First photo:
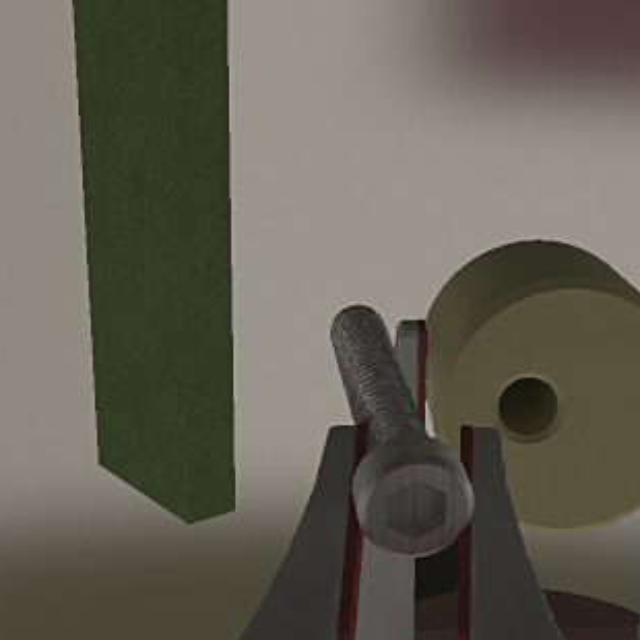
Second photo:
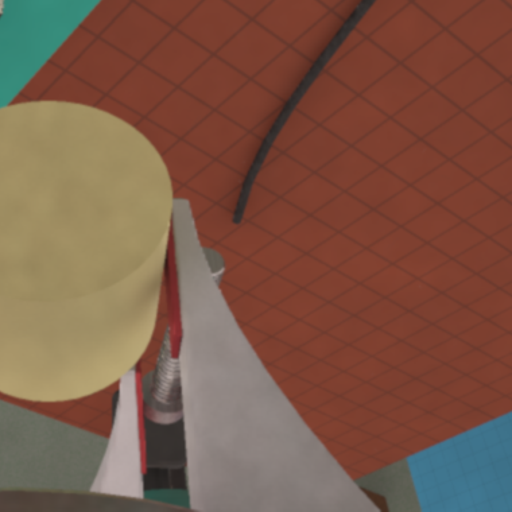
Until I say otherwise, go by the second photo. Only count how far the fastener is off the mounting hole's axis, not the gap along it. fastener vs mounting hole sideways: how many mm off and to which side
23.4 mm, right
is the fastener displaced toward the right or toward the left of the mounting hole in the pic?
toward the right
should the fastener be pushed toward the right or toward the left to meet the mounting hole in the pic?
toward the left
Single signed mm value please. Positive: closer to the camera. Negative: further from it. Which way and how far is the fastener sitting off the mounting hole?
-16.2
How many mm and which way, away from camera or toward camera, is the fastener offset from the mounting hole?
16.2 mm away from the camera.
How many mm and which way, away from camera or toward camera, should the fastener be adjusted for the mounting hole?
16.2 mm toward the camera.
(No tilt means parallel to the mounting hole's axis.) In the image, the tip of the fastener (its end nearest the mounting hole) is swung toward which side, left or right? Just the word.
right
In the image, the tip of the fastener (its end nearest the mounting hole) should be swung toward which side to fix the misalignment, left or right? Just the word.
left
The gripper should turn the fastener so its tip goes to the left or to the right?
So the tip goes to the left.
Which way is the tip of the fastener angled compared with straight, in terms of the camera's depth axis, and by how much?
Away from the camera, 9°
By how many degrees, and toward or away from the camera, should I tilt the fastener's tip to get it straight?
9 degrees, toward the camera.
